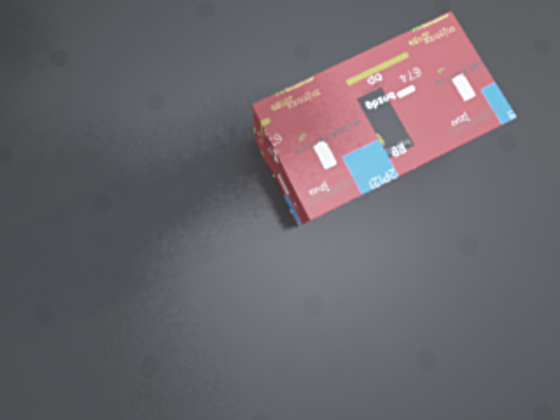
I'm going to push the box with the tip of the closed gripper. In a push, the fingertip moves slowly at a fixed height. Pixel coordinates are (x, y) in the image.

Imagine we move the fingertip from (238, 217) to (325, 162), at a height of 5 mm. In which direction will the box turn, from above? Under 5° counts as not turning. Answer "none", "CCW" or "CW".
none
